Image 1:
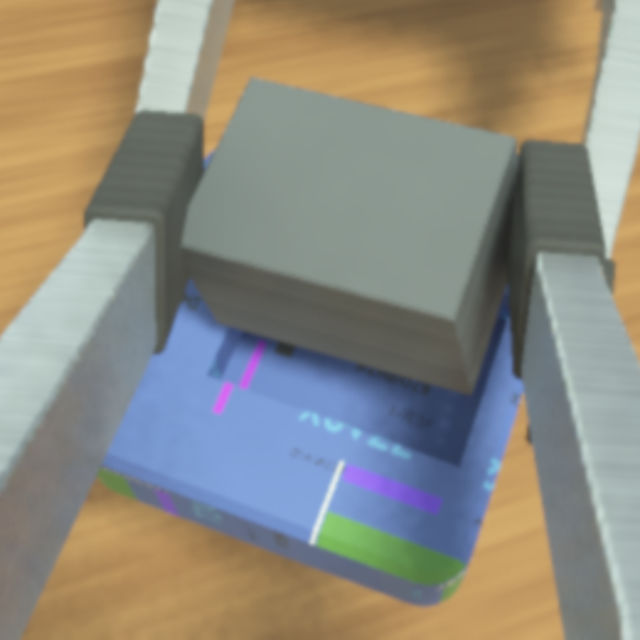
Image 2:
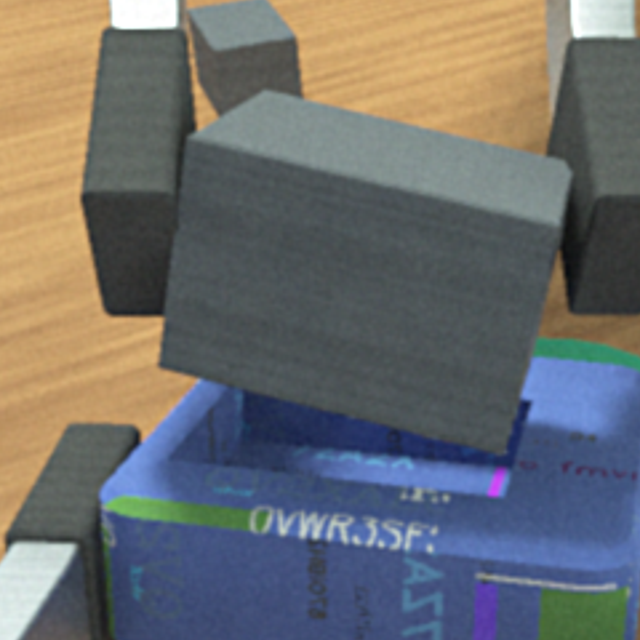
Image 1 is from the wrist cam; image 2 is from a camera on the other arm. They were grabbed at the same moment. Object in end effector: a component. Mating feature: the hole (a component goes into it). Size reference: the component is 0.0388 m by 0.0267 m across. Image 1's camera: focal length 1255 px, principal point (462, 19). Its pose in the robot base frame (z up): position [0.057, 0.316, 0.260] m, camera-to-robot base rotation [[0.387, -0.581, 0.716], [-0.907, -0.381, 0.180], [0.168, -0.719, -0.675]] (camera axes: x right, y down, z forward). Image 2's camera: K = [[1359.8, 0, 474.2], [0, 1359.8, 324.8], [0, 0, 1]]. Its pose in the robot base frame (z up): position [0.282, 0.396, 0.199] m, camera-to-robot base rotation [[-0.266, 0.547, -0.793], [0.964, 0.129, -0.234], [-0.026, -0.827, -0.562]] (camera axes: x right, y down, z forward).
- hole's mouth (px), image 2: (360, 428)
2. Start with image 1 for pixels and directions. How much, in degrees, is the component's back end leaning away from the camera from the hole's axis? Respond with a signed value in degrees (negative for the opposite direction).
2
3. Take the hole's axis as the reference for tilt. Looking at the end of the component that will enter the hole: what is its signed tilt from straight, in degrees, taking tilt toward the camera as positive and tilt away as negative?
2°
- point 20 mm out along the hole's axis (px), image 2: (362, 274)
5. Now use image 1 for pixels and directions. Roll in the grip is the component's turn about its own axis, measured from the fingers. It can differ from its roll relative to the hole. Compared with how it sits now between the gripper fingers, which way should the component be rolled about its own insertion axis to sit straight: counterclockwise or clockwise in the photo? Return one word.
counterclockwise
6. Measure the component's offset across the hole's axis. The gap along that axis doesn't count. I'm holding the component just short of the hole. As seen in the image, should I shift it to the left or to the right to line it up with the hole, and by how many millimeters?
To the left, 1.1 mm
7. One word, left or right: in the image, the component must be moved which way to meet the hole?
left
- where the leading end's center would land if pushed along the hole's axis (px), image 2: (356, 447)
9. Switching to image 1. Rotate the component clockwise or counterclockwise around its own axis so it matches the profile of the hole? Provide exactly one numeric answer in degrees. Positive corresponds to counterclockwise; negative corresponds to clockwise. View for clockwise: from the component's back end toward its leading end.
-1
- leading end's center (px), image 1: (373, 275)
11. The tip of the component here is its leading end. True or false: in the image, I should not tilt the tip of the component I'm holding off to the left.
False
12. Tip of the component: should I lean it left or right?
Left.
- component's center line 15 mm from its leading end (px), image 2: (379, 248)
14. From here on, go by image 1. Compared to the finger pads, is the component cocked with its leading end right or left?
right
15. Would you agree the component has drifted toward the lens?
No
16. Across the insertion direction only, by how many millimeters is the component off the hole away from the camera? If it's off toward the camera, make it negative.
+5.3 mm
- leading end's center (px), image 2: (356, 367)
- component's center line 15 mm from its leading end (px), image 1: (358, 229)
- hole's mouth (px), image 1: (365, 335)
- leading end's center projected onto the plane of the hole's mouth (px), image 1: (373, 301)
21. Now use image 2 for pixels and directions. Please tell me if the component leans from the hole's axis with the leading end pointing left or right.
left
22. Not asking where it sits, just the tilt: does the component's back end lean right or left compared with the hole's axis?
right
